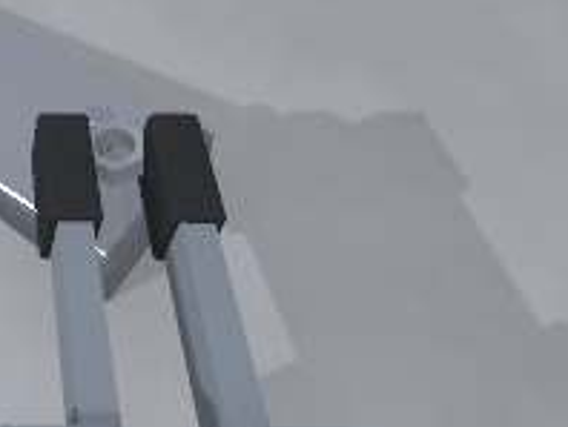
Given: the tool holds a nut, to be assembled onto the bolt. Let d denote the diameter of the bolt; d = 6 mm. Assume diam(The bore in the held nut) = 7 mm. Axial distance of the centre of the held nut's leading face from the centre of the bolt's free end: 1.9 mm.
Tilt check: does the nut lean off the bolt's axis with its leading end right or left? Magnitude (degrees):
Right, 7 deg

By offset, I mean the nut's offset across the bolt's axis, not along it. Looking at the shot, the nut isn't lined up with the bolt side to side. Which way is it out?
Right

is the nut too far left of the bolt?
no

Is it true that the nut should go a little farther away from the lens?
Yes

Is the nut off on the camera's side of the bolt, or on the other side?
the camera's side

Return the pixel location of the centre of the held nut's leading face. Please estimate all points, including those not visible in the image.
(115, 161)

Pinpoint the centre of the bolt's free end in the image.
(100, 115)

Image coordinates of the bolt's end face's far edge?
(101, 103)

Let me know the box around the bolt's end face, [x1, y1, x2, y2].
[84, 103, 115, 127]

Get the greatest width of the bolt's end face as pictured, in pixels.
31 px

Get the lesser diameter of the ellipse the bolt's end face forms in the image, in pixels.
23 px

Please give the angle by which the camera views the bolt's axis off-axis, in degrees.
39 deg

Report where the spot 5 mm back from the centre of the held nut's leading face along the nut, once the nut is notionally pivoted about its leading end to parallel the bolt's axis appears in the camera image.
(118, 144)

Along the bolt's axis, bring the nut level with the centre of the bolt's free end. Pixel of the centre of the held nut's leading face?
(114, 167)
